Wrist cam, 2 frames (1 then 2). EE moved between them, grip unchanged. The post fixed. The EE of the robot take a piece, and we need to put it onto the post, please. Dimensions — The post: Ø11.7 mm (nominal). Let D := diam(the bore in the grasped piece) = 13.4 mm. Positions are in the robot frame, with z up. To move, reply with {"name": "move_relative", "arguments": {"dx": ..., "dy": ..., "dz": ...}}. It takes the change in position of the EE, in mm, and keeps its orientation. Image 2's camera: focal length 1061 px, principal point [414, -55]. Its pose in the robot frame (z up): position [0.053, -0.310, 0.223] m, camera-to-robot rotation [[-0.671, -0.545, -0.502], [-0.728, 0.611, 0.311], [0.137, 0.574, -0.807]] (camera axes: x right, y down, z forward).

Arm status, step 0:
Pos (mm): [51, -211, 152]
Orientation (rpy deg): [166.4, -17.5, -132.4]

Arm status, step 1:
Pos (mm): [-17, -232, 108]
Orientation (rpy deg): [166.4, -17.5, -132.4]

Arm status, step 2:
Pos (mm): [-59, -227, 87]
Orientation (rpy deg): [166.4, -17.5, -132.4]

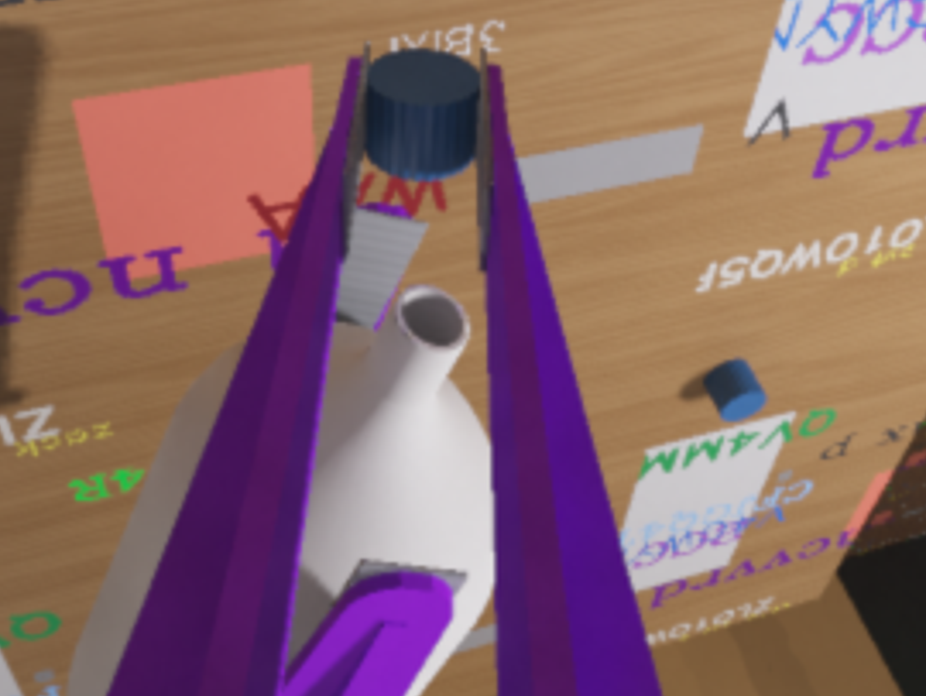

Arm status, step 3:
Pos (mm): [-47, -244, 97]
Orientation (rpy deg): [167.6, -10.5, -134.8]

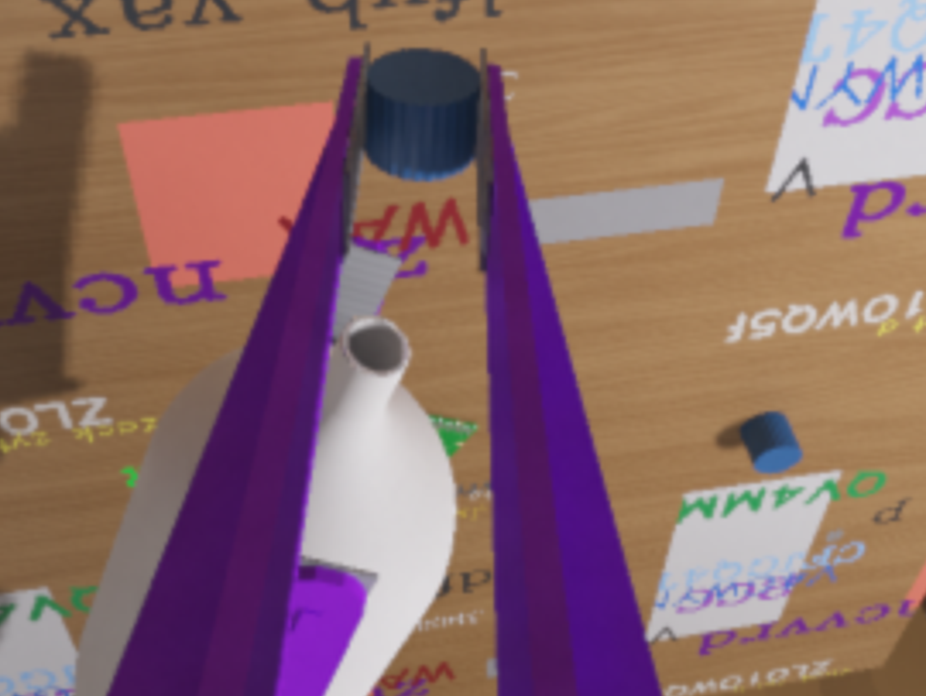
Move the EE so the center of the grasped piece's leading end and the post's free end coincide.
{"name": "move_relative", "arguments": {"dx": -14, "dy": 26, "dz": 15}}
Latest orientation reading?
[167.6, -10.5, -134.8]
